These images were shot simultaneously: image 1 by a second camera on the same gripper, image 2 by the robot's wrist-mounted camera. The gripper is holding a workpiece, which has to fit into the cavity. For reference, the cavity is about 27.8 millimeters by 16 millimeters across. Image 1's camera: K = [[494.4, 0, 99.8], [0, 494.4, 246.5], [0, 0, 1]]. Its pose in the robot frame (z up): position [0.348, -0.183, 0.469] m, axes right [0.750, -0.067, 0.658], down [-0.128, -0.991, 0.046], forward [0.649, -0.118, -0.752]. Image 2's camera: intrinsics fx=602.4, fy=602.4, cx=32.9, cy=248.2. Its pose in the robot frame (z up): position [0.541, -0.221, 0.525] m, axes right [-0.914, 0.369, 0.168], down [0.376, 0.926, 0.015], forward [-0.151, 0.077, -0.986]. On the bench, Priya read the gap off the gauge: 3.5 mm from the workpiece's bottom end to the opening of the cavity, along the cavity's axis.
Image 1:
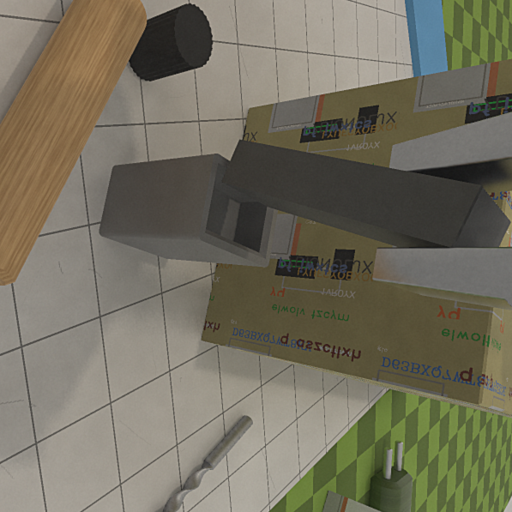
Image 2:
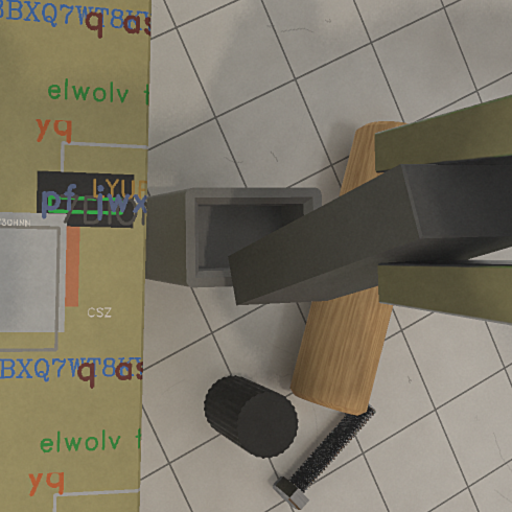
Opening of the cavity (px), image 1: (243, 214)
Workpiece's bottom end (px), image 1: (254, 175)
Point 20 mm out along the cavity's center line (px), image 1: (313, 213)
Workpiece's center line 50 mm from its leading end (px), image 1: (457, 226)
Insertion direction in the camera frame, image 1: [-0.66, -0.05, 0.75]
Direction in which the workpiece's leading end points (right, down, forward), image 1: [-0.56, -0.31, 0.77]
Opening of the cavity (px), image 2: (255, 236)
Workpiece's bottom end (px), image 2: (277, 279)
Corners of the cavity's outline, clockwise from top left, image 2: (200, 204), (307, 203), (308, 268), (201, 271)
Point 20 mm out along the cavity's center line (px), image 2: (306, 236)
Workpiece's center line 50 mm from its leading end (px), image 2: (453, 208)
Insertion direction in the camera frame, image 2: [-0.17, -0.01, 0.99]
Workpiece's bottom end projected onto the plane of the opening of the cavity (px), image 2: (268, 278)
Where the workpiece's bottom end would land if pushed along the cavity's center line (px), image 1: (242, 175)
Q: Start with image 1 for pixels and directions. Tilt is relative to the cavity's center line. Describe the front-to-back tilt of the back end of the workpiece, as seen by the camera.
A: Leaning toward the camera
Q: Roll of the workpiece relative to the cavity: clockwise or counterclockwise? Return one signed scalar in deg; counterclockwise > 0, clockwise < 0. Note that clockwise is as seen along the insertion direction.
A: +1
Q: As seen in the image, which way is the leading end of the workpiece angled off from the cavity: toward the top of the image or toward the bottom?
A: top
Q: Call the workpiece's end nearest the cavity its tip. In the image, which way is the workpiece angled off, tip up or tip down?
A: Tip up
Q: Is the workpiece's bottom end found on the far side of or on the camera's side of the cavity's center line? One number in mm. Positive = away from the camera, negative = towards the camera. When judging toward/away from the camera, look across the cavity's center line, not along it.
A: 0.0
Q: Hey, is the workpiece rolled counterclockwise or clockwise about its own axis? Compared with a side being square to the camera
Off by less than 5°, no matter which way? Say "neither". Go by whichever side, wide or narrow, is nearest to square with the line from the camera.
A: Clockwise
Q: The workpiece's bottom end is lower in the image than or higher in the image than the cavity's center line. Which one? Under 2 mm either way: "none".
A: Higher
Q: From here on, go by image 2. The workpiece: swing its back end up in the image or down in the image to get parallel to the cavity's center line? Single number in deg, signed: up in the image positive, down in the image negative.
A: -16
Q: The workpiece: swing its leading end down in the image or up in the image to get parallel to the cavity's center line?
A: Up
